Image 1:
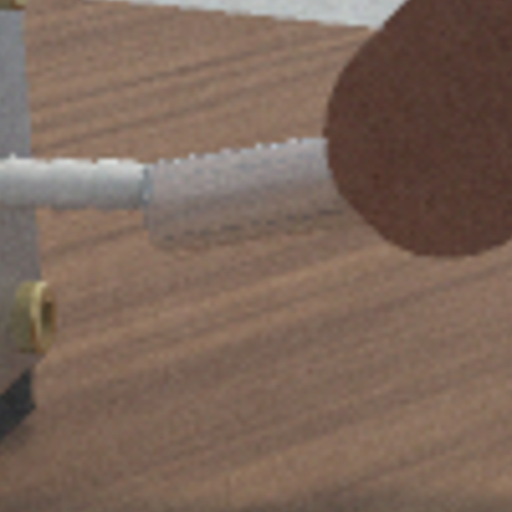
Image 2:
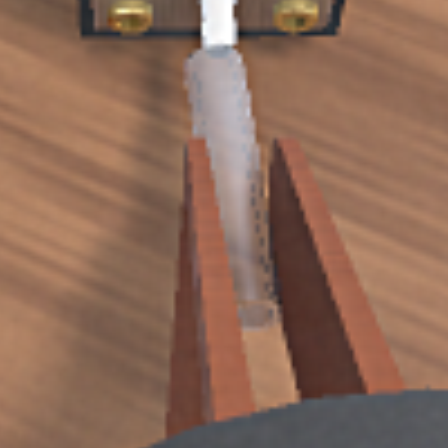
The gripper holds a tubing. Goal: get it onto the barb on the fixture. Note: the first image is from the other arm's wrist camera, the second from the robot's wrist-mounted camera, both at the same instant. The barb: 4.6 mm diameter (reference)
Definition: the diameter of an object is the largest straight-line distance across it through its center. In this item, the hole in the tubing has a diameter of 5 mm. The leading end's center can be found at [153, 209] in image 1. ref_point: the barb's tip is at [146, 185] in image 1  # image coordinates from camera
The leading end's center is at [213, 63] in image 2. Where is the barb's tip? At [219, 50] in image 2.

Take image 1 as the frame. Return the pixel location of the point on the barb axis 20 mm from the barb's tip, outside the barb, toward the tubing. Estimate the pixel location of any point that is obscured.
[378, 189]
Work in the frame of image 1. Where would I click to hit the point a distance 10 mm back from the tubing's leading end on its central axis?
[267, 192]
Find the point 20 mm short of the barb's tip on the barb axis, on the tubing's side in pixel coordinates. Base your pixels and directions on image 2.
[225, 189]
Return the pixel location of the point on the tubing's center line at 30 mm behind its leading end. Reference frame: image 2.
[242, 258]
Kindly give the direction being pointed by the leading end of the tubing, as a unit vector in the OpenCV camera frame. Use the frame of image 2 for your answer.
[-0.08, -0.81, 0.58]
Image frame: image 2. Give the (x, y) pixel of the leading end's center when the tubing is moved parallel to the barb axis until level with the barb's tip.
[213, 58]
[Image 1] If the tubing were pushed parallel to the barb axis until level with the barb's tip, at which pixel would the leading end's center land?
[144, 209]
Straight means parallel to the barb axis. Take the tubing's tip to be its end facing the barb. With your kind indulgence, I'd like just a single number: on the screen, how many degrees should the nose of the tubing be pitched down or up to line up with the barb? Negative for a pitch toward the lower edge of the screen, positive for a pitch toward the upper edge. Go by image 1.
+9°
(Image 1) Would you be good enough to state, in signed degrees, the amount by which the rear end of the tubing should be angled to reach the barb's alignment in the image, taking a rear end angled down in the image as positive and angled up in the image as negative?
+9°
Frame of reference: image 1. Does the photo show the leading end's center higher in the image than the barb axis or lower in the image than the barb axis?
Lower
